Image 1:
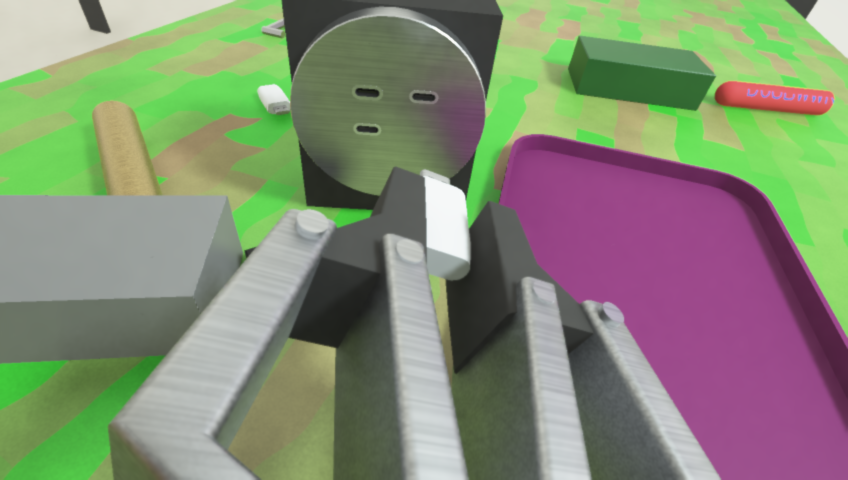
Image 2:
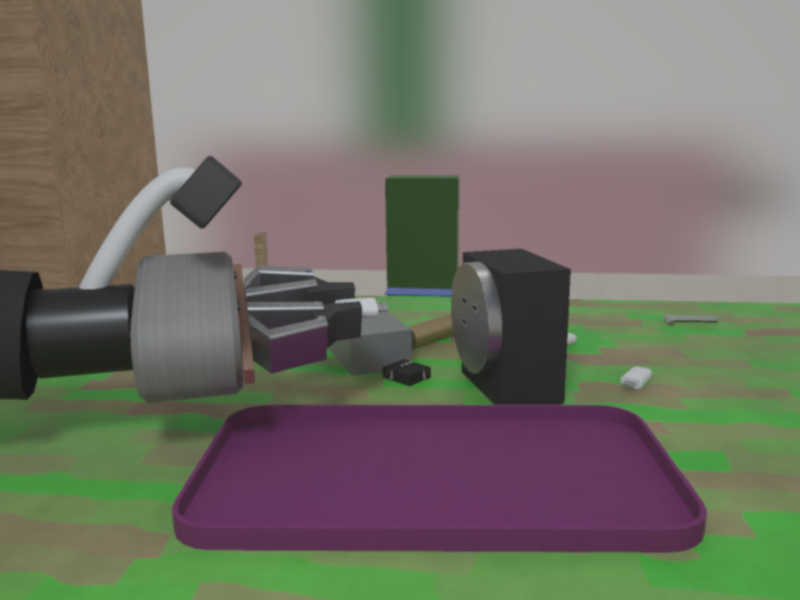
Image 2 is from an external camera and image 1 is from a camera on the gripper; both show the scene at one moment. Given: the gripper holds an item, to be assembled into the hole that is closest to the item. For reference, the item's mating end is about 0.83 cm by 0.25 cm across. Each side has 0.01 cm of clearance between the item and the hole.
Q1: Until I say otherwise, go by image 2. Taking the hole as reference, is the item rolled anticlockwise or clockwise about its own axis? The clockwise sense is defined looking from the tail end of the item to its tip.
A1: Clockwise
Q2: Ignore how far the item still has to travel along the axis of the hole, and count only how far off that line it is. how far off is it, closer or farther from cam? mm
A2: closer, 2.8 mm
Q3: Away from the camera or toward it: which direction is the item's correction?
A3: Away from the camera.
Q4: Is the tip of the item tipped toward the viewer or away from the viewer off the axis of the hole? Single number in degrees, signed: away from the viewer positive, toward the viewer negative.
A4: -0.8
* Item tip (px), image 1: [435, 177]
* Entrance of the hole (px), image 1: [423, 97]
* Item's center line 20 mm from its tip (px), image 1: [436, 227]
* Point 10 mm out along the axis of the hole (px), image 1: [424, 109]
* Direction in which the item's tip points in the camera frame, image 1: [0.00, -0.68, 0.74]
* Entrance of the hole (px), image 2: [474, 308]
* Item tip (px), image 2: [386, 306]
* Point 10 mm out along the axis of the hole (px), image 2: [460, 309]
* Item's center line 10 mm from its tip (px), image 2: [371, 307]
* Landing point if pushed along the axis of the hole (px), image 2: [475, 299]
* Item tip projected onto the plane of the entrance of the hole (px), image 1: [428, 81]
